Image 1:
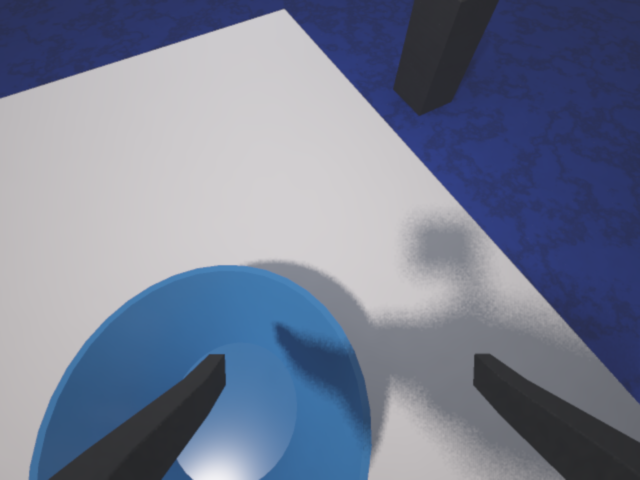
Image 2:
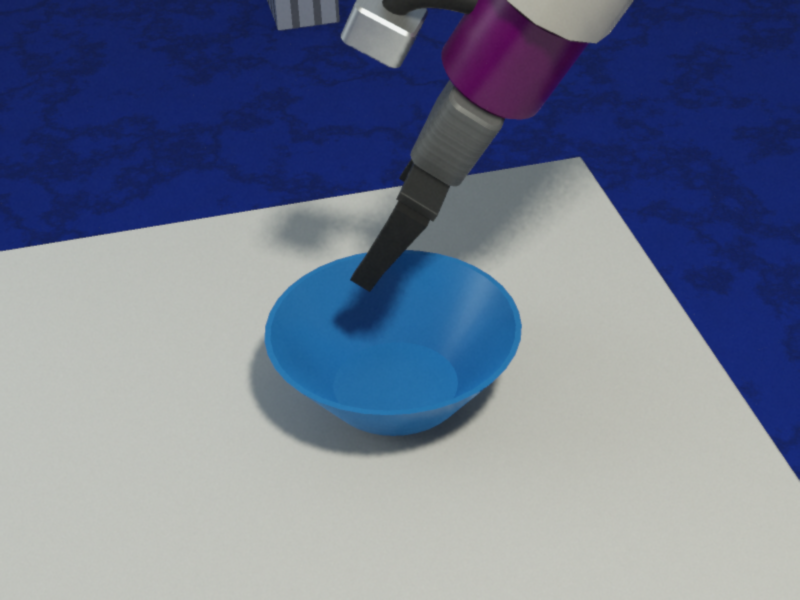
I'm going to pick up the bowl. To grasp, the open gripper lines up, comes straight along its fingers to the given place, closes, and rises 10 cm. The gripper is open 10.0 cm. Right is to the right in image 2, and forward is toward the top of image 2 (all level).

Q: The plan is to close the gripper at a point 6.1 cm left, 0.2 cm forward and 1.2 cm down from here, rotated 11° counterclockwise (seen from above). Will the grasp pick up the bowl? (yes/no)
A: no
